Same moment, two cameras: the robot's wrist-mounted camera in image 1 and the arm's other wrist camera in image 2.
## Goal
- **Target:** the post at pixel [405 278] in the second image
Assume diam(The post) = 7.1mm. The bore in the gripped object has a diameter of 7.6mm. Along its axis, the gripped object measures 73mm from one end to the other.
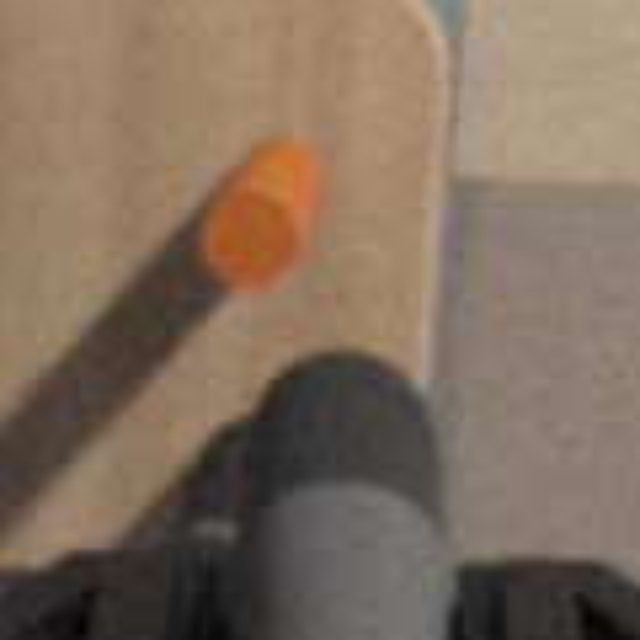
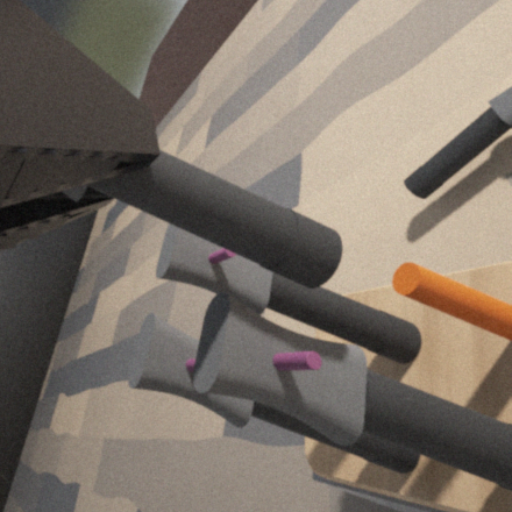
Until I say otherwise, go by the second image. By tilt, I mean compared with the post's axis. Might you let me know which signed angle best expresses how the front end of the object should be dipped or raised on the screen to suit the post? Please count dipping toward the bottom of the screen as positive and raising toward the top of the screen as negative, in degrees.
-2°
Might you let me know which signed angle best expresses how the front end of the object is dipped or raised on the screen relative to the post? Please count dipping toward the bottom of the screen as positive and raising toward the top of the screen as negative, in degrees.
+2°
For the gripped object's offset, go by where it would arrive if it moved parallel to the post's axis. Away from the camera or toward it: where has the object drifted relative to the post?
Toward it
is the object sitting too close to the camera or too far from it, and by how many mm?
too close to the camera, 10.8 mm
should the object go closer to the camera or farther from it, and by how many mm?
farther from the camera, 10.8 mm
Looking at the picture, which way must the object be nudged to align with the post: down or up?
Up
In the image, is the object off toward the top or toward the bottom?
Bottom
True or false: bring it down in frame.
False
